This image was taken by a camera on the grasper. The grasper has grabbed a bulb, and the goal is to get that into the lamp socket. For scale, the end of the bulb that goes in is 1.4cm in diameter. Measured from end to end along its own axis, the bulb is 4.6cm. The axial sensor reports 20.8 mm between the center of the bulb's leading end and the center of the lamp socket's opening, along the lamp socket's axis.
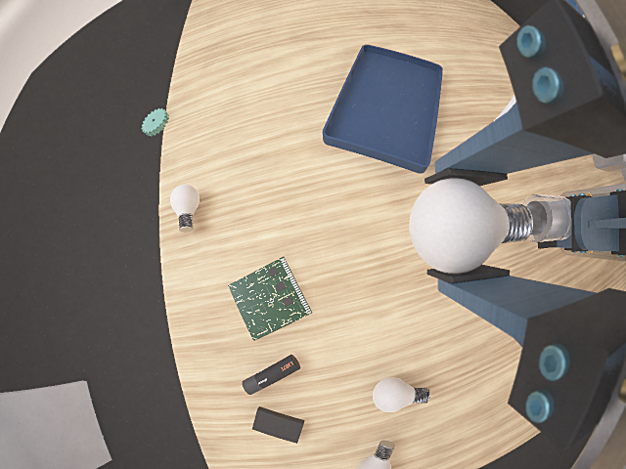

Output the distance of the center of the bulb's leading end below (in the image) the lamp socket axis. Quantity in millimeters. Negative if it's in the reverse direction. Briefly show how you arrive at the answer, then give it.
Leading end at (520, 222), lamp socket at (534, 218)
Gap along the axis ≈ 20.8 mm
Pushed straight in, it lands at (551, 221)
Its miss has a component of 3.8 px toward the bottom of the picture
Scale that way ≈ 2.39 px/mm
Offset = 3.8 / 2.39 = 1.6 mm
=> 1.6

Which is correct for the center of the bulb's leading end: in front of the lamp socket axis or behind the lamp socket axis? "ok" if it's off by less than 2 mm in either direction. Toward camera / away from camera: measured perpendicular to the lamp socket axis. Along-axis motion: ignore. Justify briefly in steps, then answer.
Leading end at (520, 222), lamp socket at (534, 218)
Gap along the axis ≈ 20.8 mm
Pushed straight in, it lands at (551, 221)
Its miss has a component of 16.5 px toward the viewer
Scale that way ≈ 1.65 px/mm
Offset = 16.5 / 1.65 = 10.0 mm
=> In front

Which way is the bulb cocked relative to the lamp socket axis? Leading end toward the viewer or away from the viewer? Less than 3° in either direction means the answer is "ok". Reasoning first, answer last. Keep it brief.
Leading end at (520, 222)
30 mm back along its center line: (458, 225)
If it were straight, that would be at (458, 224)
The difference has a component of 0.1 px away from the viewer
At about 1.67 px/mm, that's 0.1 / 1.67 = 0.1 mm
Its tail end leans asin(0.1 / 30) = 0° that way
=> ok

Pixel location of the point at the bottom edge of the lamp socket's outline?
(535, 235)

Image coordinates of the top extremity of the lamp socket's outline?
(533, 200)

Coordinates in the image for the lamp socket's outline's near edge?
(547, 217)

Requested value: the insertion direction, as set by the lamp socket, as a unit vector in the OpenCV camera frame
[1.00, -0.04, 0.03]

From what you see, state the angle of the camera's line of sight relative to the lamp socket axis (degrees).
40

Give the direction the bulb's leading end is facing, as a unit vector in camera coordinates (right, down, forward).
[1.00, -0.05, 0.03]

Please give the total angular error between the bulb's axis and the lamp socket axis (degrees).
1

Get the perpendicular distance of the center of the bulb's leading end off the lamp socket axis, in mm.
10.1
